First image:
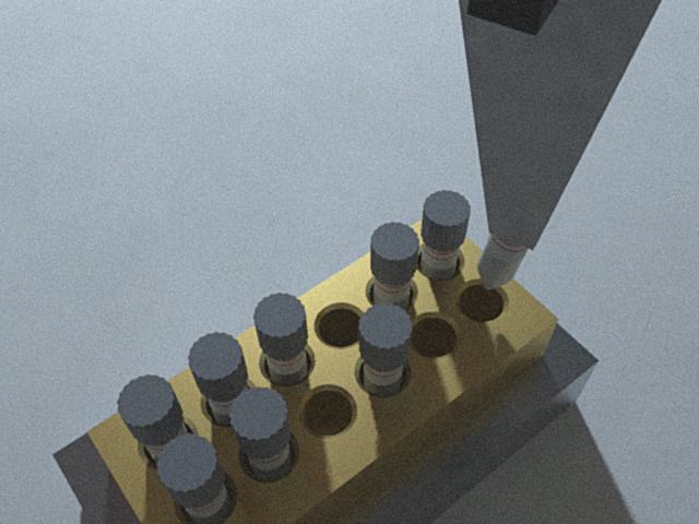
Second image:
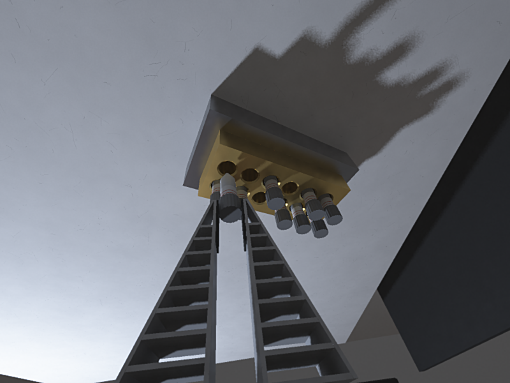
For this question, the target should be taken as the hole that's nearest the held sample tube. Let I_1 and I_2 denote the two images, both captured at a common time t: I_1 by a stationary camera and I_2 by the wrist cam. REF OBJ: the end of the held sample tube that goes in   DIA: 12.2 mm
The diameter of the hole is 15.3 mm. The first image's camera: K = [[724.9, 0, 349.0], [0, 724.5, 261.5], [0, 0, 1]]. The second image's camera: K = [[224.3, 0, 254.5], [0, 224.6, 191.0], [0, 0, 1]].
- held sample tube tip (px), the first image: x=488, y=285
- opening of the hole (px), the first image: x=482, y=300
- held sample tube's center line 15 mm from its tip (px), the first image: x=499, y=262
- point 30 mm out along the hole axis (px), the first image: x=495, y=246
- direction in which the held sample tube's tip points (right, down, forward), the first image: [-0.06, 0.52, 0.85]
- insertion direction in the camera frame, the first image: [0.01, 0.59, 0.81]
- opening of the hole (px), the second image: x=227, y=169
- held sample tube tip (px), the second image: x=227, y=174
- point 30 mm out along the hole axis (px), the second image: x=228, y=192
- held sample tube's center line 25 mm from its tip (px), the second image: x=228, y=191
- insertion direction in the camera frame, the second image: [-0.11, -0.67, 0.74]
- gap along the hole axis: 8.6 mm
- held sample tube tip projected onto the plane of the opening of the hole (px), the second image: x=226, y=168
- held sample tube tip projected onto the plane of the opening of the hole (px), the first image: x=484, y=300
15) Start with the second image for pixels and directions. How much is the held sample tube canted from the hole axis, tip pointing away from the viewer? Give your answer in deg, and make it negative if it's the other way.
+6
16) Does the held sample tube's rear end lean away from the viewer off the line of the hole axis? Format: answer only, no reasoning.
no
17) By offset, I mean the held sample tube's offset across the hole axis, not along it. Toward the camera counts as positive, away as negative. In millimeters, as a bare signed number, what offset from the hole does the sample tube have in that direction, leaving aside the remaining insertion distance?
0.7
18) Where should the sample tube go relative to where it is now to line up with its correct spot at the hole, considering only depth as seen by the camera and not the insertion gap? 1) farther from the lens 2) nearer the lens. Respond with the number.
1
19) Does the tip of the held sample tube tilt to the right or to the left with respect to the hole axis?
left
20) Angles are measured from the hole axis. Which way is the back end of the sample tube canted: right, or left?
It's canted right.
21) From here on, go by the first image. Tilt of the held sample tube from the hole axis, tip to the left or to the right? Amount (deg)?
left, 5 deg
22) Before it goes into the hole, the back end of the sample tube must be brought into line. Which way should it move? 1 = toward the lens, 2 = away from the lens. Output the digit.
2
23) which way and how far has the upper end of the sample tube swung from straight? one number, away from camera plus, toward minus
-3°
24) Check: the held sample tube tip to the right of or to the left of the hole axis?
right
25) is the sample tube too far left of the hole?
no
